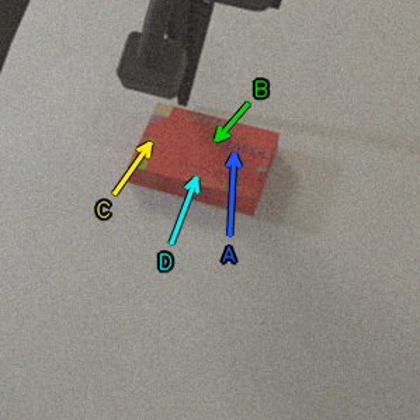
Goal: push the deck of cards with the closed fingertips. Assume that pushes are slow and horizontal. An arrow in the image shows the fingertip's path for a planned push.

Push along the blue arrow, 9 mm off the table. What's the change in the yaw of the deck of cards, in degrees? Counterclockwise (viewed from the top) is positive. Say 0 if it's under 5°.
32

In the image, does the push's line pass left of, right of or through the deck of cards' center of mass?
Right of it

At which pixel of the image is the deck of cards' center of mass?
(204, 157)

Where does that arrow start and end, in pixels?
From (230, 234) to (234, 154)
